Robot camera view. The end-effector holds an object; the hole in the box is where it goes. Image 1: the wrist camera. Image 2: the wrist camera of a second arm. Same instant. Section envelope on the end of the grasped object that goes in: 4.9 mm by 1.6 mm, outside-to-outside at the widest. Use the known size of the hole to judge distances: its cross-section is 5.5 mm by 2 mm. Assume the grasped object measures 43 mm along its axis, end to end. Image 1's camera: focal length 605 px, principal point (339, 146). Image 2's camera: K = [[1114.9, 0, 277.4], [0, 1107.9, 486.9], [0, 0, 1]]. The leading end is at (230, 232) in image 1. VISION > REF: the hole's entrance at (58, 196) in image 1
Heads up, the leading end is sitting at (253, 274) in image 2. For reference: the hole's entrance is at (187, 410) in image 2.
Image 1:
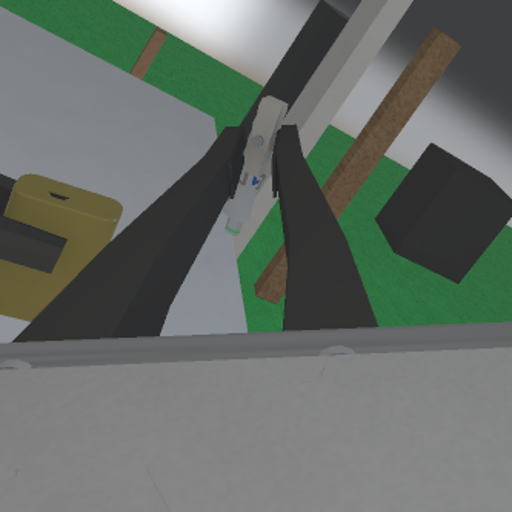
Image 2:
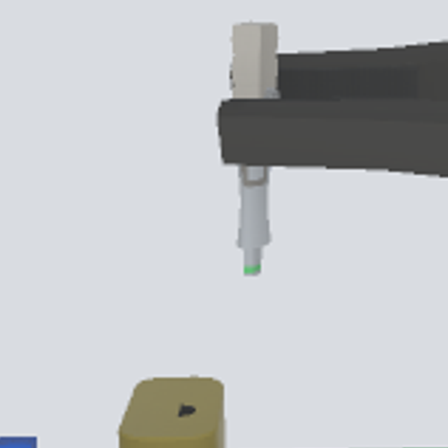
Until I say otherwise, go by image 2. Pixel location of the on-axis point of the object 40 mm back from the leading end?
(255, 45)
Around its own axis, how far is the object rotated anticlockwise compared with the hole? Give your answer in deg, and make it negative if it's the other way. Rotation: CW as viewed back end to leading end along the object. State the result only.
-28.8
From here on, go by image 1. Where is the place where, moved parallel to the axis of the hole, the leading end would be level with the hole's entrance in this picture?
(217, 262)
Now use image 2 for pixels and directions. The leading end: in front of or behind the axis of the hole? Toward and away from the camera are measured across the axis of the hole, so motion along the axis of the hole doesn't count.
behind
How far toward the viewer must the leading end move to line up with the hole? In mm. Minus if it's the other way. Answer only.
48.6
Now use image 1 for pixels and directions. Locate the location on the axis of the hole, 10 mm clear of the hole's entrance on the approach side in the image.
(69, 167)
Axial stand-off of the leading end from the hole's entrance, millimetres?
10.7 mm
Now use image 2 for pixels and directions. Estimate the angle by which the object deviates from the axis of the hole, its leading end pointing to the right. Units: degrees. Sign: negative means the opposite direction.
-1.2
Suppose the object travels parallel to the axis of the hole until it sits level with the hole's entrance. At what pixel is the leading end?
(254, 330)
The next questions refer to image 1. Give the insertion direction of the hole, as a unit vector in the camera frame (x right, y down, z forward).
[-0.43, 0.86, 0.27]
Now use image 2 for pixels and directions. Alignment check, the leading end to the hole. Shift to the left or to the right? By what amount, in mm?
left, 11.7 mm
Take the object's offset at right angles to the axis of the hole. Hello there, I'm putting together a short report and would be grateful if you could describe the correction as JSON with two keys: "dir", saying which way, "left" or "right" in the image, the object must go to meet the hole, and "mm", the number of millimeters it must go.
{"dir": "left", "mm": 11.7}
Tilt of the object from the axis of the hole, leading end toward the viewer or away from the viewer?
away
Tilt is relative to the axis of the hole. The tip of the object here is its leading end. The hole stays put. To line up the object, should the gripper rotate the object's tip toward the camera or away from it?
Rotate the tip 5.8° toward the camera.
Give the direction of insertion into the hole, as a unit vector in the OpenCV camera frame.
[0.01, 0.93, 0.37]
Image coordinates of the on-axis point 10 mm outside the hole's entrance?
(184, 345)
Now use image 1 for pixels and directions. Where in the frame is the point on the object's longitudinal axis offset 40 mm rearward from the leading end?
(271, 112)
